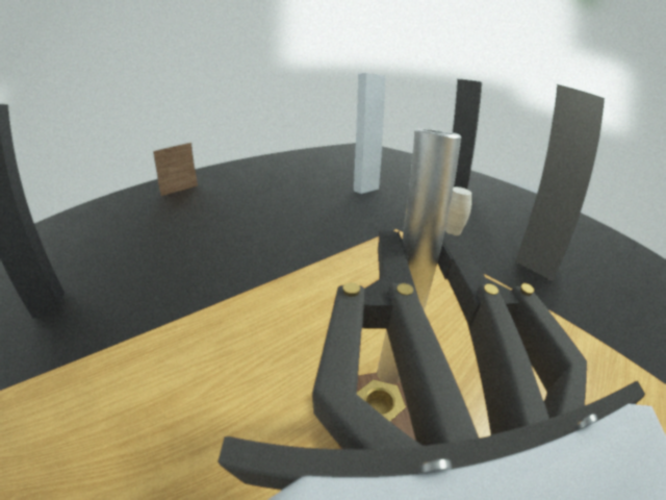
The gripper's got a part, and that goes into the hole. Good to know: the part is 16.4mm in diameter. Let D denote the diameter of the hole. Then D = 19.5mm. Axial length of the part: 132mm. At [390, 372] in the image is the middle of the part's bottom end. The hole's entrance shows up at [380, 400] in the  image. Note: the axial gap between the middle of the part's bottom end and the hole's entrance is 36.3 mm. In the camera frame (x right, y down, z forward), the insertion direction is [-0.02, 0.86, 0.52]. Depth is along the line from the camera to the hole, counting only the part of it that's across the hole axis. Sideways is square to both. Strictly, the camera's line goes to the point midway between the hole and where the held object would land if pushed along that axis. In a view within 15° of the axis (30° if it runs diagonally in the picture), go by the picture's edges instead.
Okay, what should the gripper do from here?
It's lined up and straight, so guide it straight in.
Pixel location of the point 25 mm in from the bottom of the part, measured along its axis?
[397, 347]
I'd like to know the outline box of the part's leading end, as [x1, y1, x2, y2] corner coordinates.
[376, 362, 403, 383]
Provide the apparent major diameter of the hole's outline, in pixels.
28
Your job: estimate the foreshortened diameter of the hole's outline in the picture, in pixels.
23
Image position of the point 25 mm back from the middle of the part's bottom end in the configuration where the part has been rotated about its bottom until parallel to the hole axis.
[397, 347]
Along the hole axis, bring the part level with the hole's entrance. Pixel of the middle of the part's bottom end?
[381, 400]
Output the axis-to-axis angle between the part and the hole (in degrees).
0
